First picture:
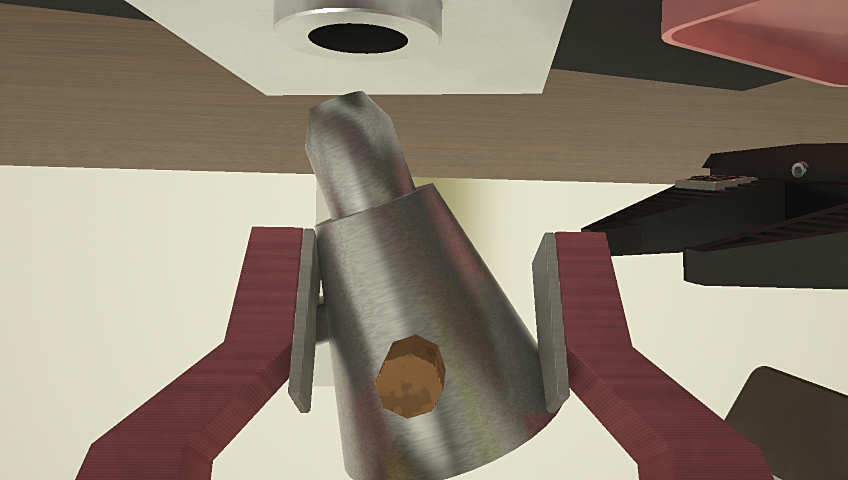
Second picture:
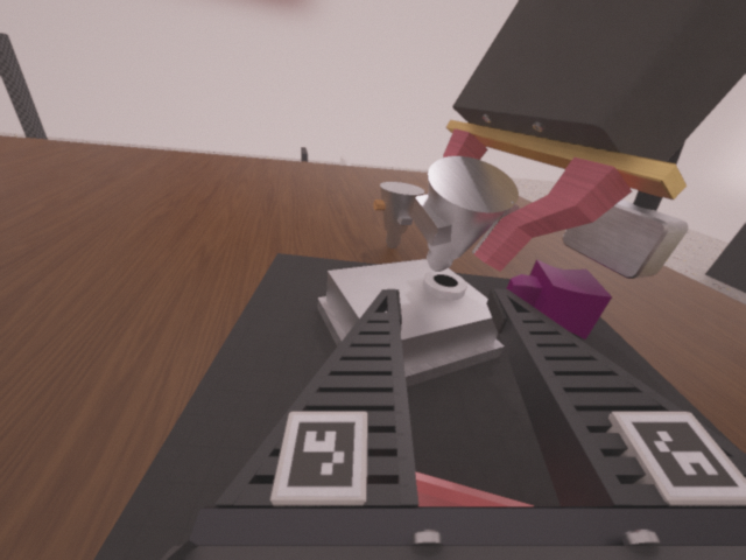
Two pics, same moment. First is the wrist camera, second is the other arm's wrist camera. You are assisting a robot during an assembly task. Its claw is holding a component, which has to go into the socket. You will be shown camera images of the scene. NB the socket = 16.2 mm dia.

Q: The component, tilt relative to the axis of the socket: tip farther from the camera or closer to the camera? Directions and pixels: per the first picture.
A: closer
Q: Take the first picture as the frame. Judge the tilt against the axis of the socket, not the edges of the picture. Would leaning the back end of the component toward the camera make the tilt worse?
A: No
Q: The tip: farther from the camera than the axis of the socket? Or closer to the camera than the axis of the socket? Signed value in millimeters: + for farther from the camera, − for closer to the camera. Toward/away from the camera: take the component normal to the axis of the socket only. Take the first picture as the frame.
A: 7
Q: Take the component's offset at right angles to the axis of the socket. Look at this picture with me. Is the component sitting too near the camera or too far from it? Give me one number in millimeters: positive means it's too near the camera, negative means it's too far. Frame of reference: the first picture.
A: -7 mm
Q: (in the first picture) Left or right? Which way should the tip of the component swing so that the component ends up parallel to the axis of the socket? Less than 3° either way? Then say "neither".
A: right
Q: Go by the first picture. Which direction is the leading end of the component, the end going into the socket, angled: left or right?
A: left
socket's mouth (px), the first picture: (358,39)
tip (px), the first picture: (336,100)
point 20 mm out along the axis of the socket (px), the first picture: (356,162)
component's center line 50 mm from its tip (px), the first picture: (433,365)
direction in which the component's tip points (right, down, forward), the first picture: [-0.34, -0.93, -0.12]
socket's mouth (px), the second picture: (445,280)
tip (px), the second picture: (436,265)
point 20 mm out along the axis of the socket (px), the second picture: (453,252)
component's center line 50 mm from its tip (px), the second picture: (465,201)
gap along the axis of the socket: 9 mm
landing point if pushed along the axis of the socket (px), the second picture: (433,277)
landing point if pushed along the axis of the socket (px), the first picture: (336,50)
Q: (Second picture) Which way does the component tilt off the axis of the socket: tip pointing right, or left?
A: left
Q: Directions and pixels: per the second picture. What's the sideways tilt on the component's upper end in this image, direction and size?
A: Right, 7°
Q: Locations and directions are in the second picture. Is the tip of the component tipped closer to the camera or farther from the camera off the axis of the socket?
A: farther
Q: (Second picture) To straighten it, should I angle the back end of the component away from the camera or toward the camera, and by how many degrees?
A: Away from the camera, 21 degrees
